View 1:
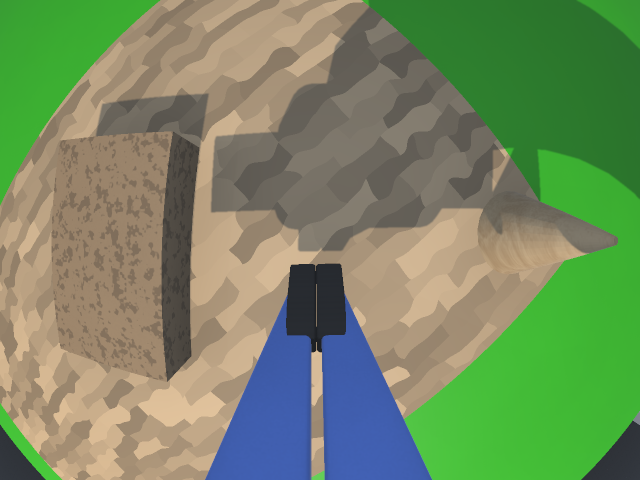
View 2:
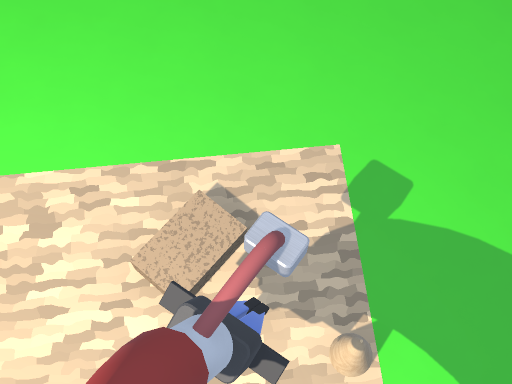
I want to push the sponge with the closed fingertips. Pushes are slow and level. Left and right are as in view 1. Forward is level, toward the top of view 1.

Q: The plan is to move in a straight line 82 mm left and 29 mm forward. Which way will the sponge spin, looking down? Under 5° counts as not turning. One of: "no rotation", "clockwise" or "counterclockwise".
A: counterclockwise

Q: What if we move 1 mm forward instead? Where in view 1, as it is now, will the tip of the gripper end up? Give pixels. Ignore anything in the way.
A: (316, 268)
